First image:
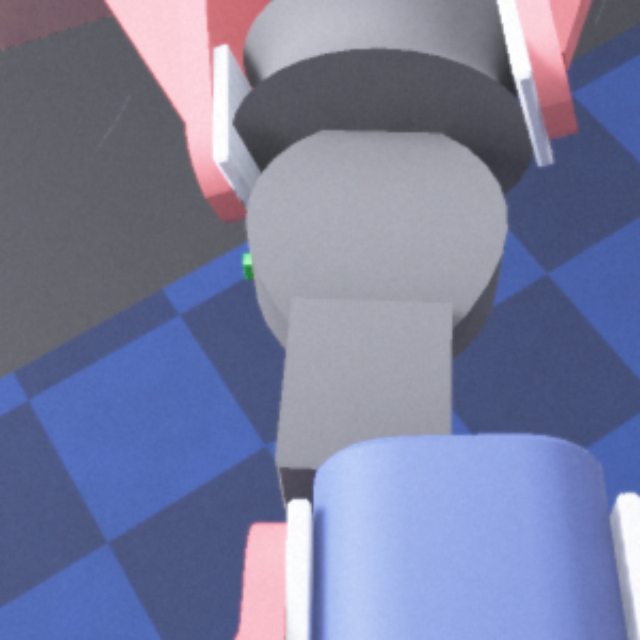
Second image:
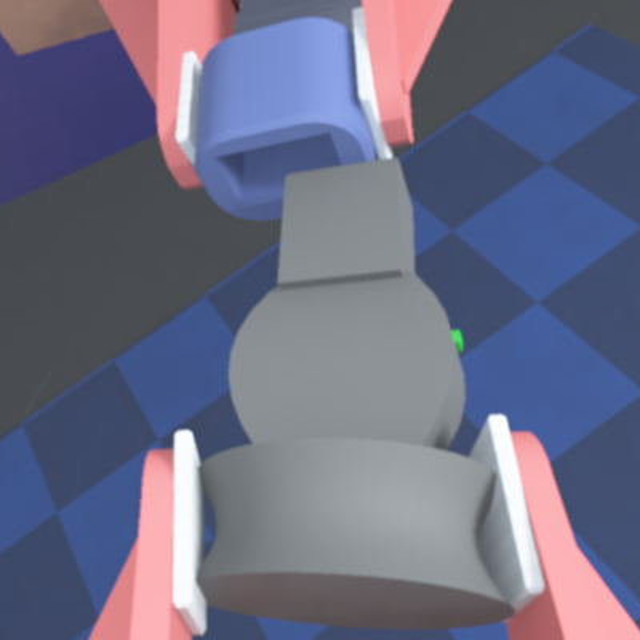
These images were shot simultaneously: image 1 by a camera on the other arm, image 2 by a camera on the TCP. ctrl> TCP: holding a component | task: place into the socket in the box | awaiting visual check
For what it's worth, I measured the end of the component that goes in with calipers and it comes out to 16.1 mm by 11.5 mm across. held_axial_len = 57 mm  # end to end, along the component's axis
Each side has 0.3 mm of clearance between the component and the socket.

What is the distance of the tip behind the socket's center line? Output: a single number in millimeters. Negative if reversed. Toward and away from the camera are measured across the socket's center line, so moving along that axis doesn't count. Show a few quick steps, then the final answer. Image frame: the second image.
The second image: tip at [350, 188], socket at [283, 171]
The first image: tip at [362, 494], socket at [455, 478]
Let g be the gap along the axis, d the offset away from the second image's camera, and s the offset to the right in the second image
s ≈ 9.5 mm
In the second image it looks 2.6 mm out along the axis: 0.77 g + 0.64 d - 0.03 s = 2.6
In the first image it looks -1.1 mm out along the axis: 0.92 g - 0.4 d - 0.06 s = -1.1
Solving: g = 0.9 mm, d = 3.4 mm
=> 3.4
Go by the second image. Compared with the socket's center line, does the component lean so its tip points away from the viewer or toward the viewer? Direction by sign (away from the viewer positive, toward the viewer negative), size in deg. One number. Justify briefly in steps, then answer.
If it were straight, the component would be seen about 51° from end-on
It's seen about 52° from end-on
Its tail end leans 52 - 51 = 1° away from the viewer, so its tip points toward the viewer
=> -1
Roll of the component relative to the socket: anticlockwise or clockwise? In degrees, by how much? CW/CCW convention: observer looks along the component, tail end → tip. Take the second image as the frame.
1 degree anticlockwise
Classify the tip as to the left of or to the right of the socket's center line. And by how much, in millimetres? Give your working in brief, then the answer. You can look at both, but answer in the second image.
Tip at [350, 188], socket at [283, 171]
Gap along the axis ≈ 0.9 mm
Pushed straight in, it lands at [349, 183]
Its miss has a component of 65.8 px to the right
Scale that way ≈ 6.9 px/mm
Offset = 65.8 / 6.9 = 9.5 mm
=> 9.5 mm right
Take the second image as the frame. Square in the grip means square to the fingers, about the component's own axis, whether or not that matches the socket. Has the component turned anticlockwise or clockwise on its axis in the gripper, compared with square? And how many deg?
17 degrees anticlockwise
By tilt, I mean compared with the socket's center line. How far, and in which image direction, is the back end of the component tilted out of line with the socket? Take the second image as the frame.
4° to the left
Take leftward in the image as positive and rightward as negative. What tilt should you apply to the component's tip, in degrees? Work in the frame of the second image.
4°
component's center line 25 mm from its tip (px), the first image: [374, 279]
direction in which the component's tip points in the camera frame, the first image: [-0.07, 0.84, -0.54]
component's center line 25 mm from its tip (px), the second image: [347, 341]
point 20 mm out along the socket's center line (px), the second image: [284, 289]
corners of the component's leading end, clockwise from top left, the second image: [288, 174], [395, 157], [409, 203], [309, 217]
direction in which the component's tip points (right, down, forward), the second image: [0.09, -0.85, 0.52]
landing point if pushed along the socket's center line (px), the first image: [362, 504]
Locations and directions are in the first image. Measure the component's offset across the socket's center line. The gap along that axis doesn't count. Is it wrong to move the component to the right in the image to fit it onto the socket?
No
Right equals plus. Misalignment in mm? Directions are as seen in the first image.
-8.6 mm
